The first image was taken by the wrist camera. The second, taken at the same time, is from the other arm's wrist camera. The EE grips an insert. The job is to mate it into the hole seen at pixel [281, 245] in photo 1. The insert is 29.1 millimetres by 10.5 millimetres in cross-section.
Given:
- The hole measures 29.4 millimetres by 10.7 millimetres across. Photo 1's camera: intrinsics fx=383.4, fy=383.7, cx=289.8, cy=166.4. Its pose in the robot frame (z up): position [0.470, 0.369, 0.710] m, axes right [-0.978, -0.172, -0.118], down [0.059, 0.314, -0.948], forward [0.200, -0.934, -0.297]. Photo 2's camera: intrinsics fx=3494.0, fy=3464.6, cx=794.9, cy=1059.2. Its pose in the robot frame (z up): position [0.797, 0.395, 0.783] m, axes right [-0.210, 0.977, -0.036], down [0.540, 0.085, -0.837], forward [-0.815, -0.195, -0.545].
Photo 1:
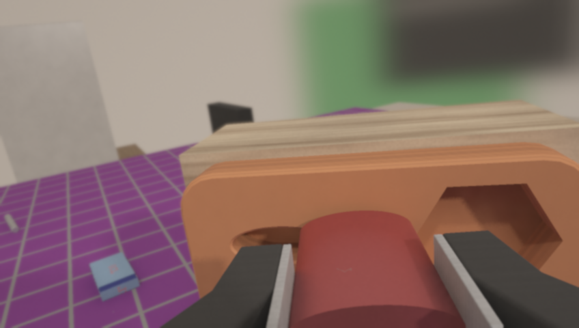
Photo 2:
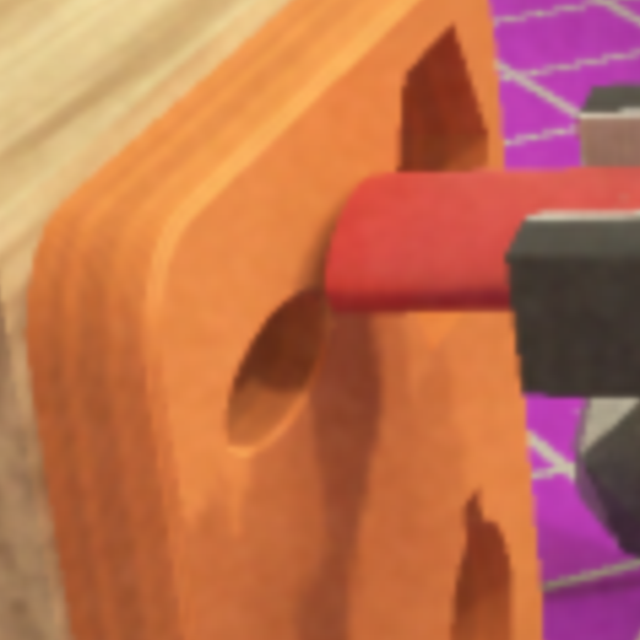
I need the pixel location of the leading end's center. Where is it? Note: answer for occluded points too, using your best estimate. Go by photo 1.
(355, 229)

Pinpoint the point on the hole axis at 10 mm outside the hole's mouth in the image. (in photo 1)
(273, 265)

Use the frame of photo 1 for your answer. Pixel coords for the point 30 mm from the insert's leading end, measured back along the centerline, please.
(368, 298)

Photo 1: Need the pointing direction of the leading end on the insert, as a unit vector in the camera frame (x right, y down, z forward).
[0.08, -0.28, 0.96]

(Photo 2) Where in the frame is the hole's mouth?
(280, 370)

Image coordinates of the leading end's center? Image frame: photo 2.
(359, 242)

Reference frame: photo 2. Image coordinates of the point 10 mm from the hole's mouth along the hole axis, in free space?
(379, 375)

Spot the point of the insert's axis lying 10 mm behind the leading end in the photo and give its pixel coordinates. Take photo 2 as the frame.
(456, 240)

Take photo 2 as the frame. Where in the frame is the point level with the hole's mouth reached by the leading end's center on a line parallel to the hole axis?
(343, 242)

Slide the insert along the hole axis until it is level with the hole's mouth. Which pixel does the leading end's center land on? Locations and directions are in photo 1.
(355, 226)

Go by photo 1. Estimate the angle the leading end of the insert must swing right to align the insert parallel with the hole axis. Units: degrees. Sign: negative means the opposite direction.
+4.9

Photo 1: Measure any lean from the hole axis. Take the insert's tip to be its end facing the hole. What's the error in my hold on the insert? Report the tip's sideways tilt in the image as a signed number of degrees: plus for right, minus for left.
-4.9°

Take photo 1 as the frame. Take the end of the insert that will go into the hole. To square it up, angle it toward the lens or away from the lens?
Toward the lens

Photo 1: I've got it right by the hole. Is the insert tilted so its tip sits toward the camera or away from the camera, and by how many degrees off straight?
Tip away from the camera, 3.5°

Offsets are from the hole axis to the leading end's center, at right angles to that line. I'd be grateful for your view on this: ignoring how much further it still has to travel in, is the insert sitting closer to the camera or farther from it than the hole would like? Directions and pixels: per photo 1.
closer

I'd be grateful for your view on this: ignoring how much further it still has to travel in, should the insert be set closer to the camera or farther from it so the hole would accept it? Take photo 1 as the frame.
farther

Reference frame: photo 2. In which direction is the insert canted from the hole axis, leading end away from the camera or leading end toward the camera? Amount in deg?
toward, 4.6 degrees

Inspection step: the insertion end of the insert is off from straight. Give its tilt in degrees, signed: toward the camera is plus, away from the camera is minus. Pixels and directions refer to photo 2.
4.6°
